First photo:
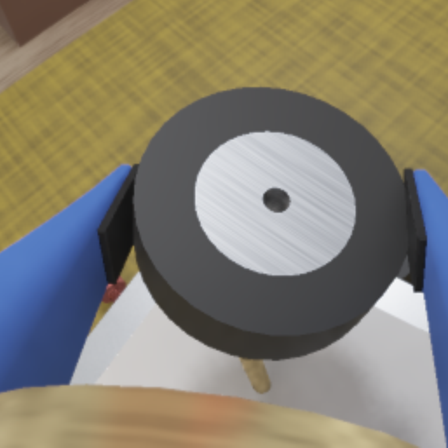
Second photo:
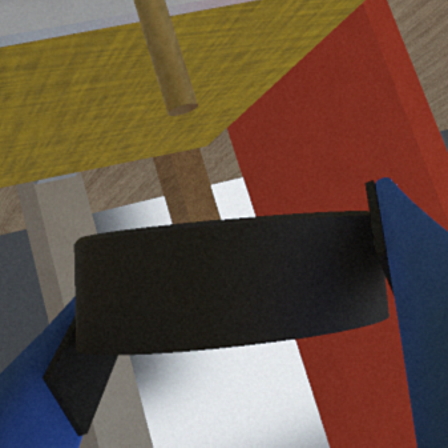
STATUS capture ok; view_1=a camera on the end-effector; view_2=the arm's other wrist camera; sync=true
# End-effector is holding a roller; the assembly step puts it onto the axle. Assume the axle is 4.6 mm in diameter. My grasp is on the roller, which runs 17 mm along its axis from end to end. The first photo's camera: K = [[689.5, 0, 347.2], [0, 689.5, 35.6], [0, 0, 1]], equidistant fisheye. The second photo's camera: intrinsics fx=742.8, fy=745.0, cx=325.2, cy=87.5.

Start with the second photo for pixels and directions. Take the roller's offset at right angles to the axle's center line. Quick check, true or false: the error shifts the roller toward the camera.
False
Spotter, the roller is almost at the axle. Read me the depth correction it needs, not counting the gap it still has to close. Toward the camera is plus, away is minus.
+18.2 mm
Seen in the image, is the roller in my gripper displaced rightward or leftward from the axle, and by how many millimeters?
Rightward, 1.7 mm
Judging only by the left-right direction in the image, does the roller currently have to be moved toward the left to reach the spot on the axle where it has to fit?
Yes
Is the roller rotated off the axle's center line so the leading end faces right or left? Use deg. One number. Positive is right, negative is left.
14
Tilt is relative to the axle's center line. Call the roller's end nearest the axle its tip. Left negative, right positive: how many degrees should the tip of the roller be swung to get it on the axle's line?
-14°
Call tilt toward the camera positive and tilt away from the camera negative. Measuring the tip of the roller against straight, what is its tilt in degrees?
+5°
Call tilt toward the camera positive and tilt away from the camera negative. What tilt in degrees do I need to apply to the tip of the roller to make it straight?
-5°
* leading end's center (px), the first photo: (261, 239)
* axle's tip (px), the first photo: (247, 349)
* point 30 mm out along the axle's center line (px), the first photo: (226, 299)
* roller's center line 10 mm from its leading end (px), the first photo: (270, 216)
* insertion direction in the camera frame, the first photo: [-0.02, 0.67, 0.74]
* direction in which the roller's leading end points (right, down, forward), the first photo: [-0.26, 0.66, 0.71]
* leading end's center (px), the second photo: (230, 226)
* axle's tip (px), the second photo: (183, 109)
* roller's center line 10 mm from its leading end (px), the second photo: (234, 287)
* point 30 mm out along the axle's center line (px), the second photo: (244, 307)
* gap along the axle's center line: 16.5 mm
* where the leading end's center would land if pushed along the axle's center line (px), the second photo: (202, 135)
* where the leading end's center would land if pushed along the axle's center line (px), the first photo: (268, 271)
